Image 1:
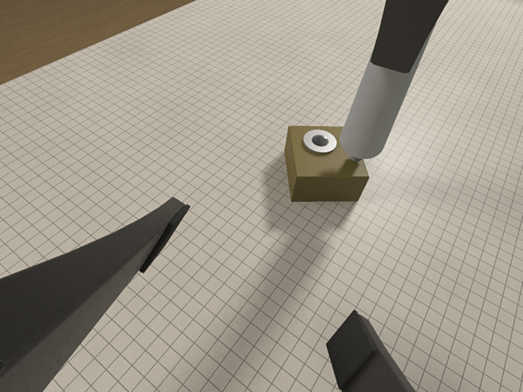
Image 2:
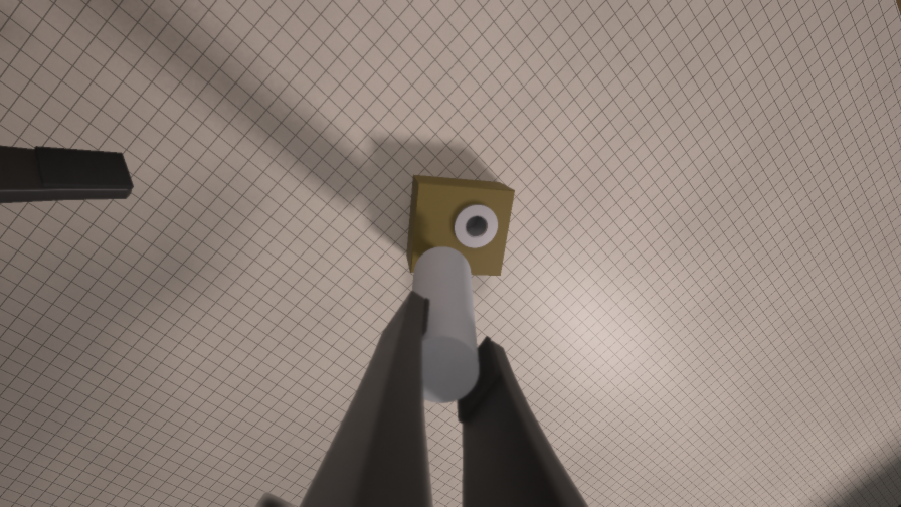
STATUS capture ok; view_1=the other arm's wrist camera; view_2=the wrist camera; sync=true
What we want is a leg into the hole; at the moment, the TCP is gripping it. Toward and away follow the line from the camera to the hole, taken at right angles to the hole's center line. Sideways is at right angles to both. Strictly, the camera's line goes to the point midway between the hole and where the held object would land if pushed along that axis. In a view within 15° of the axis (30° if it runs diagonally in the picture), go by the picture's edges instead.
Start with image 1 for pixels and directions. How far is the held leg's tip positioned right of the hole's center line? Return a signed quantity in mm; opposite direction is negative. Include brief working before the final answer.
Tip at (355, 155), hole at (320, 140)
Gap along the axis ≈ 1.1 mm
Pushed straight in, it lands at (355, 156)
Its miss has a component of 38.8 px right
Scale that way ≈ 1.47 px/mm
Offset = 38.8 / 1.47 = 26.4 mm
=> 26.4
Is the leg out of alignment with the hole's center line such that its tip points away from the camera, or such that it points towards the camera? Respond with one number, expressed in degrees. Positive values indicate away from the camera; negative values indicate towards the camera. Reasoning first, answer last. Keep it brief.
Tip at (355, 155)
50 mm back along its center line: (377, 103)
If it were straight, that would be at (381, 91)
The difference has a component of 10.3 px towards the camera
At about 1.01 px/mm, that's 10.3 / 1.01 = 10.2 mm
Its tail end leans asin(10.2 / 50) = 12° that way, so its tip points away from the camera
=> 12
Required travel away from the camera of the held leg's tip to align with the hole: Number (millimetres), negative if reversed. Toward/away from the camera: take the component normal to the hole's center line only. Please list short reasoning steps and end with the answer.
Image 1: tip at (355, 155), hole at (320, 140)
Image 2: tip at (442, 265), hole at (476, 226)
Let g be the gap along the axis, d the offset away from image 1's camera, and s the offset to the right in image 1
s ≈ 26.4 mm
In image 1 it looks -4.2 mm out along the axis: 0.76 g + 0.65 d - 0.05 s = -4.2
In image 2 it looks 3.0 mm out along the axis: 0.38 g + 0.88 d + 0.3 s = 3.0
Solving: g = 1.6 mm, d = -6.3 mm
=> 6.3
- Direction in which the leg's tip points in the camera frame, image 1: [0.02, 0.46, 0.89]
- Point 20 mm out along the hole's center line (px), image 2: (487, 238)
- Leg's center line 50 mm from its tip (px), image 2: (442, 299)
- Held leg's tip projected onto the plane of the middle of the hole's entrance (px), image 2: (442, 264)
